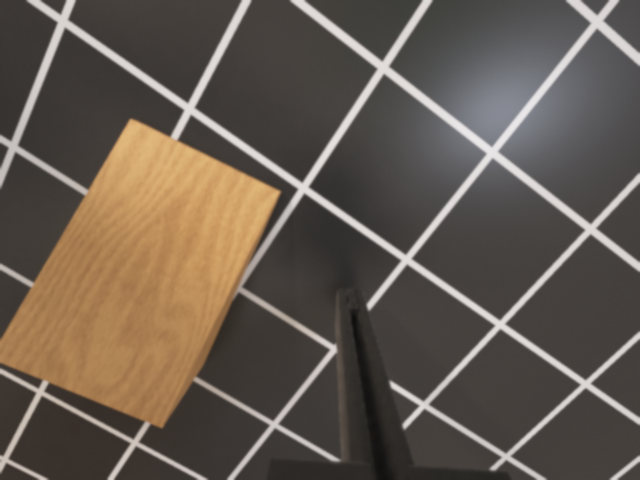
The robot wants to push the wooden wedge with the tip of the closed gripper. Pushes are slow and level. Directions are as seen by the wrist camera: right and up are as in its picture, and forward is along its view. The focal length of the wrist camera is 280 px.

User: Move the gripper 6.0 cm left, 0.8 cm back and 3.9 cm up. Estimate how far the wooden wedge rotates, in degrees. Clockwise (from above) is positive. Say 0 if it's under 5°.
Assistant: -40

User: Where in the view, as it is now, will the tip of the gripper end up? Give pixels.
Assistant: (170, 196)

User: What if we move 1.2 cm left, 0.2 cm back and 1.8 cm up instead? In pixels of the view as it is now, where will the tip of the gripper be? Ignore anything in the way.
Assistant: (314, 259)

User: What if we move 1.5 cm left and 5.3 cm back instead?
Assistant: (293, 385)

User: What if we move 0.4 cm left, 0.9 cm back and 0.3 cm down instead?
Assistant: (339, 325)
